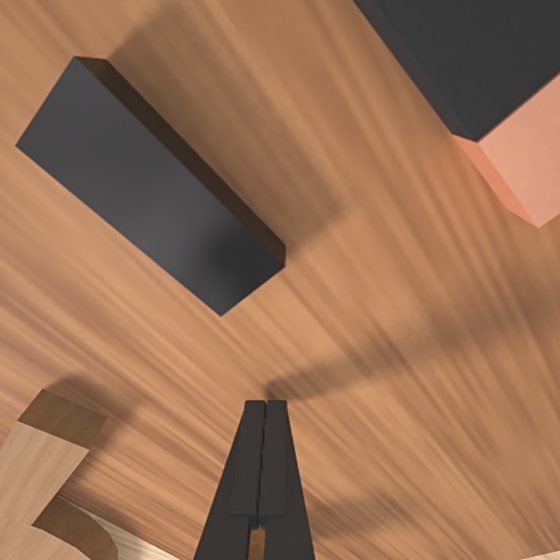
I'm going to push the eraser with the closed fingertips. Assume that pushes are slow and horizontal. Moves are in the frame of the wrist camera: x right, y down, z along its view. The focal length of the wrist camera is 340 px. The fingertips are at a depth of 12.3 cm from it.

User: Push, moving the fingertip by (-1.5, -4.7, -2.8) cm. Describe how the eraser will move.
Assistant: It slides along with almost no turn.
